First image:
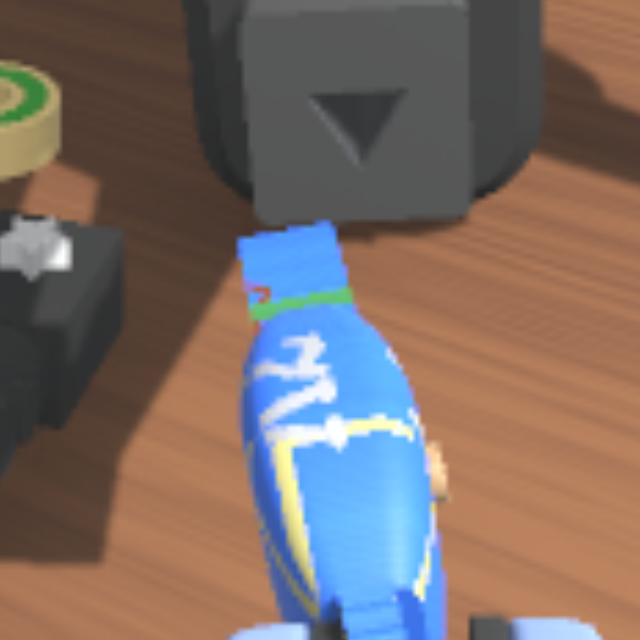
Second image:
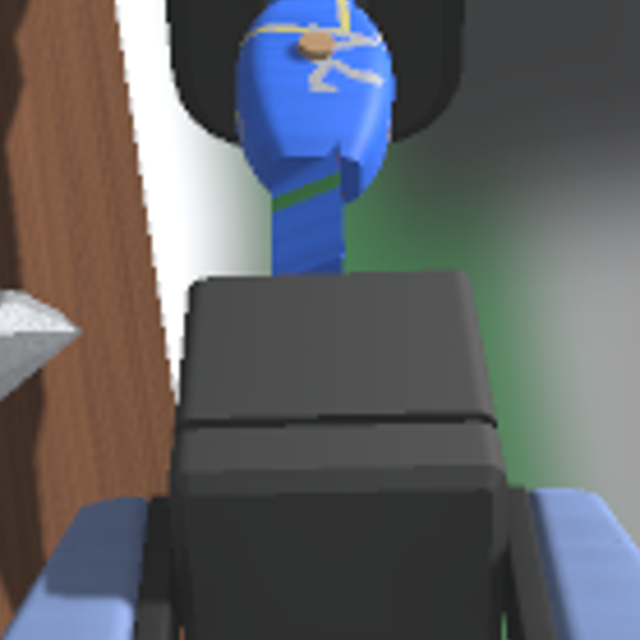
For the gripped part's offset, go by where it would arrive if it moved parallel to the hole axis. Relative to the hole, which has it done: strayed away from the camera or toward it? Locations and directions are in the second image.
away

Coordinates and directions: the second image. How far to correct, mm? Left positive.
-0.9 mm

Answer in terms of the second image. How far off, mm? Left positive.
0.9 mm

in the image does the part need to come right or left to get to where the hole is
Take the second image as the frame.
right

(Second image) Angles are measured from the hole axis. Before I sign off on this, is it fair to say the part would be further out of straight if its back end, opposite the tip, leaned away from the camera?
No

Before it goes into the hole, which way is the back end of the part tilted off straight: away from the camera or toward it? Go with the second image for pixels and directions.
The back end is tilted 8° toward the camera.
